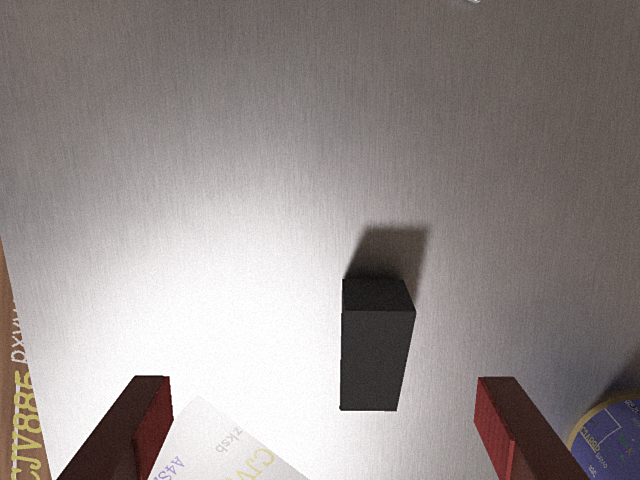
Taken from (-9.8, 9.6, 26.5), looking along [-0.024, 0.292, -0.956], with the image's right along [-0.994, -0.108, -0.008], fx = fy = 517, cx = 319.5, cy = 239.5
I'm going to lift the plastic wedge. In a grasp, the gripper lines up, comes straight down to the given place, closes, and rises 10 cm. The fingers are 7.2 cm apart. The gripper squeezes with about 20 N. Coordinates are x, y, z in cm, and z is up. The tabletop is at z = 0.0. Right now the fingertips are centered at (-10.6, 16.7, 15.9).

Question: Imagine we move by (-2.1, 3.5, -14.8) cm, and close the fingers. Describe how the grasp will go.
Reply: It's held firmly, and lifts cleanly.

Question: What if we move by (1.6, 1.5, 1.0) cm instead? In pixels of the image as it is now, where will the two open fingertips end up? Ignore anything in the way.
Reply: (89, 474) and (407, 476)

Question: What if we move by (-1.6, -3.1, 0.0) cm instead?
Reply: (248, 284) and (575, 285)

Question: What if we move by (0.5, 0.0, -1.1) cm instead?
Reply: (166, 372) and (446, 373)

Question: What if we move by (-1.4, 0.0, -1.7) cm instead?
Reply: (240, 367) and (508, 368)
